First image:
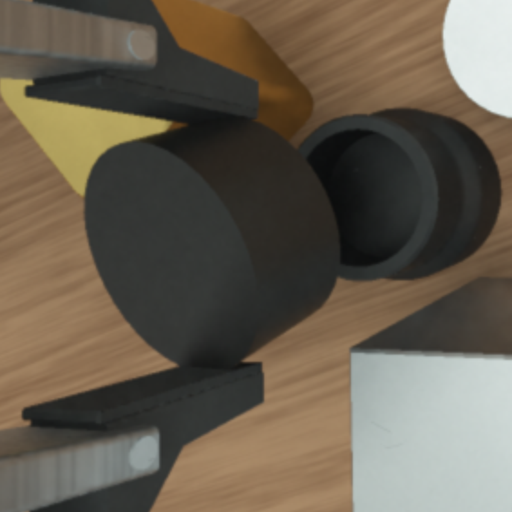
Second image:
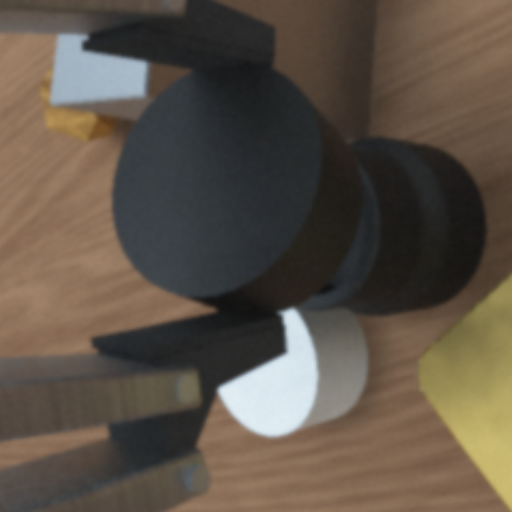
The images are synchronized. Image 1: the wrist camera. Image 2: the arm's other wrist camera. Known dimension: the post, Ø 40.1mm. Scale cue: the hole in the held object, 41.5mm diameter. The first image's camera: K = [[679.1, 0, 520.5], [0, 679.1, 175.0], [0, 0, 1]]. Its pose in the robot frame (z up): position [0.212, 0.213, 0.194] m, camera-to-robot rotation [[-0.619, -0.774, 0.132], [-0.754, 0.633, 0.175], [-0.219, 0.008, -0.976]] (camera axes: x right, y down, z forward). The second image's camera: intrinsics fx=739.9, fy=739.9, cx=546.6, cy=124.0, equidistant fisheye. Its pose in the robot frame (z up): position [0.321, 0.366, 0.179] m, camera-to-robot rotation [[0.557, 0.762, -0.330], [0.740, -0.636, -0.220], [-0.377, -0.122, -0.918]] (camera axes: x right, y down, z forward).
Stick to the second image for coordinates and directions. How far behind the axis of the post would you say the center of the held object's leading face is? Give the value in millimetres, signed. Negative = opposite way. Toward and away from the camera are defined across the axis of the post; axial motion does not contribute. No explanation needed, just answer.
-9.5
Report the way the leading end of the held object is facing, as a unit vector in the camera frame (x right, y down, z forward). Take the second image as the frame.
[0.11, 0.40, 0.91]
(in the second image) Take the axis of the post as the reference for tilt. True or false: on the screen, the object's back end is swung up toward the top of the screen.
True
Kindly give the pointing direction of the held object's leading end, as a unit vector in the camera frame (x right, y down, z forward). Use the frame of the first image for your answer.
[0.44, -0.29, 0.85]
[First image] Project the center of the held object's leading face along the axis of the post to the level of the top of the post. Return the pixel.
[321, 213]
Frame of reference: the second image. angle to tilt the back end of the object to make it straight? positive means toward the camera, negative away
-15°
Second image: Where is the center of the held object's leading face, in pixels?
[260, 207]
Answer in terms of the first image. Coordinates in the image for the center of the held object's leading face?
[255, 222]
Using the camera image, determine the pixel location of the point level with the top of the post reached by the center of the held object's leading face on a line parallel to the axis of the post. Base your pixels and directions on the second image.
[340, 211]
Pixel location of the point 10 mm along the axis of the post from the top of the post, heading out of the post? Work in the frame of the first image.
[336, 199]
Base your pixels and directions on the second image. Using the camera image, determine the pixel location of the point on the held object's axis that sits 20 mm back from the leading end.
[209, 173]
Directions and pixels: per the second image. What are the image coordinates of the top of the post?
[308, 225]
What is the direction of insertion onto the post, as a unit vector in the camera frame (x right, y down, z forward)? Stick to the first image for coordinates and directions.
[0.22, -0.01, 0.98]
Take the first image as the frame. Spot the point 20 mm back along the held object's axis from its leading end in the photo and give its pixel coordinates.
[168, 261]
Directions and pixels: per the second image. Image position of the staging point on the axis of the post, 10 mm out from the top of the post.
[280, 225]
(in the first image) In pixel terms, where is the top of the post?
[357, 197]
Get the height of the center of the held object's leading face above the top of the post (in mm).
26.3 mm
